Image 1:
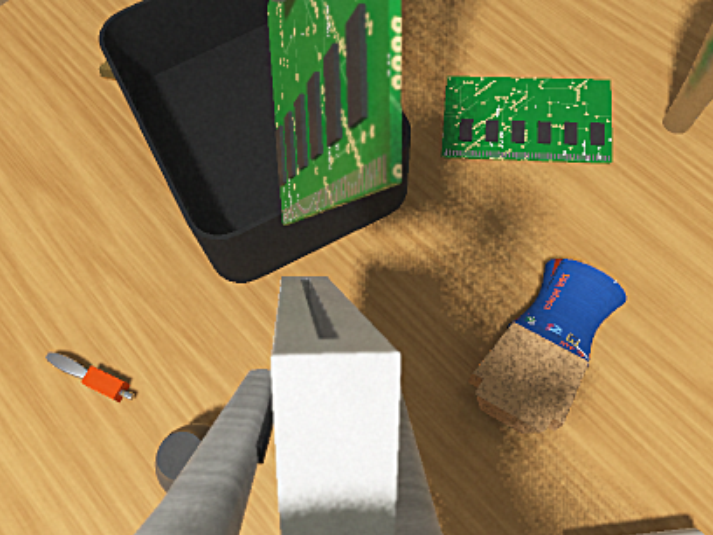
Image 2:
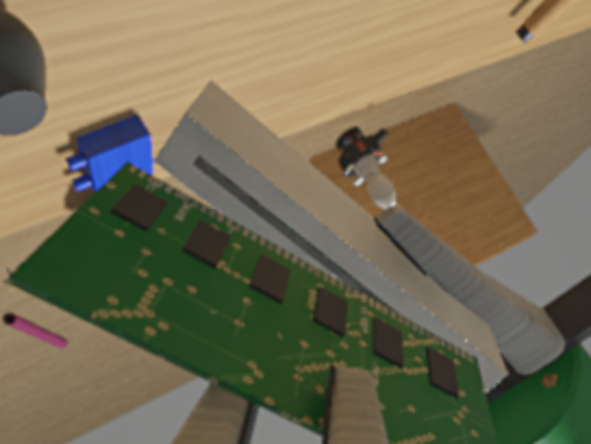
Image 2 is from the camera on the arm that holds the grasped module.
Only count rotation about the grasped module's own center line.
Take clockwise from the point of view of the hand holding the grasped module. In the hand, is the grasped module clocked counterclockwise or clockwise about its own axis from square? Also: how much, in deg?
27.7° clockwise
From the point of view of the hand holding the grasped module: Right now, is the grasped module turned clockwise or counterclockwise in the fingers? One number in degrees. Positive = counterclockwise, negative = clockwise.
-27.7
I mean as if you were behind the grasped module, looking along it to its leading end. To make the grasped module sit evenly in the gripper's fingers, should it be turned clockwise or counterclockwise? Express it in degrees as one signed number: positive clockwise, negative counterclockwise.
-27.7
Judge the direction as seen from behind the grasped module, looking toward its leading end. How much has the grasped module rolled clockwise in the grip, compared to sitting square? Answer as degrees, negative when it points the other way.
27.7
